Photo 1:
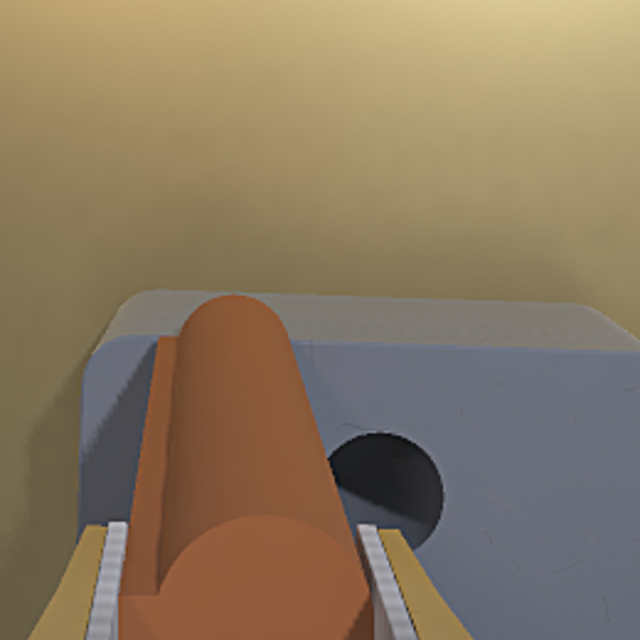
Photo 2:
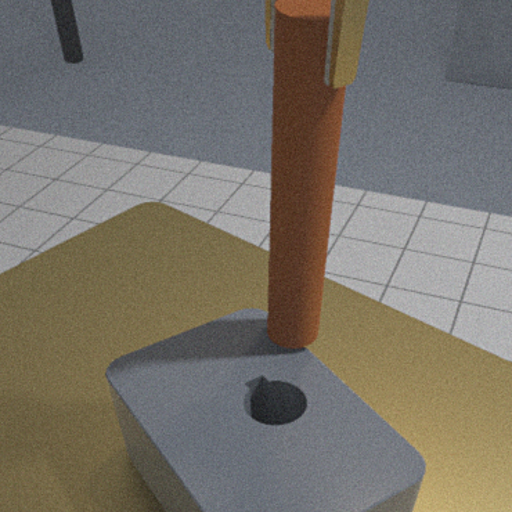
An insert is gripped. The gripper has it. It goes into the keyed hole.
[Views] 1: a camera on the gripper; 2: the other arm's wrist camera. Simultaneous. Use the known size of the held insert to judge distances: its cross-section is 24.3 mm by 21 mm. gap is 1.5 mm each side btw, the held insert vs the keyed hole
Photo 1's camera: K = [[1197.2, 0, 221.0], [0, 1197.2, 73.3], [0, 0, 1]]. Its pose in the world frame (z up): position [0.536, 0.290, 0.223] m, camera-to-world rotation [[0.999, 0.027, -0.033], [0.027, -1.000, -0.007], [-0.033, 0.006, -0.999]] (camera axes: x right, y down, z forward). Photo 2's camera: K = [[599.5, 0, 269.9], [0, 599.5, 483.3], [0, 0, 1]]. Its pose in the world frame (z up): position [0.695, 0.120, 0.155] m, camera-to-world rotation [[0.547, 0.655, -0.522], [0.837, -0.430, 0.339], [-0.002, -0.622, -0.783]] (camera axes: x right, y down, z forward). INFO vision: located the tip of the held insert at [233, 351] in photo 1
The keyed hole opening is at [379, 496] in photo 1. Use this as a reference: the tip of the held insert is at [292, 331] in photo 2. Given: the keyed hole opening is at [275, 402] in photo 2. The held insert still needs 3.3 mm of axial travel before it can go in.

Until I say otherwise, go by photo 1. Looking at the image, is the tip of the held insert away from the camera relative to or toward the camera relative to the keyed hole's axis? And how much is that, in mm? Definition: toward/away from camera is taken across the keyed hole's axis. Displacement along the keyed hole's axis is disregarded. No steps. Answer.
toward, 30.9 mm
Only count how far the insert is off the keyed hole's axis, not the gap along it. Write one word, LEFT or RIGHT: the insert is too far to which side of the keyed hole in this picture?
LEFT
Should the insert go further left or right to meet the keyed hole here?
right
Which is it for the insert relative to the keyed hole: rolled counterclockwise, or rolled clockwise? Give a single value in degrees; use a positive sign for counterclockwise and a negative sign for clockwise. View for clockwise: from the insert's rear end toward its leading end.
0
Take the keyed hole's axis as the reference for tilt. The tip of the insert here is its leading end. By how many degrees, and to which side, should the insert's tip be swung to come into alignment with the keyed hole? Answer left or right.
3 degrees, right
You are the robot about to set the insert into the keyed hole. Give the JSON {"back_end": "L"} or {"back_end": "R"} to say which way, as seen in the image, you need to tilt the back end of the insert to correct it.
{"back_end": "L"}
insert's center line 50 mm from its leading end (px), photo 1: [243, 435]
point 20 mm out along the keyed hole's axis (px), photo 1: [391, 538]
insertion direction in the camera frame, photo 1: [0.03, -0.01, 1.00]
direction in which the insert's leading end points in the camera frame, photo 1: [-0.02, -0.01, 1.00]
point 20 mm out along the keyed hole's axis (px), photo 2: [275, 360]
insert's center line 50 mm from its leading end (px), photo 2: [300, 214]
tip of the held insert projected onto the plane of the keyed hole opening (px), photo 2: [292, 337]
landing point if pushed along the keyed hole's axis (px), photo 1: [234, 347]
